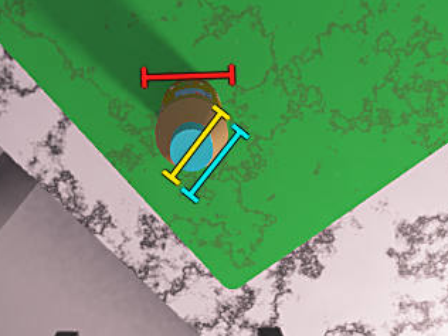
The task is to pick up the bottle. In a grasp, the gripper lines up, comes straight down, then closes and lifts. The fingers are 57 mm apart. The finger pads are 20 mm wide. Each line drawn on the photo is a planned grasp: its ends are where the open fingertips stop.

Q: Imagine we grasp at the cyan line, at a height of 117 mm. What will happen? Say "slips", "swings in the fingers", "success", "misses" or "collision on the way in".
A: slips
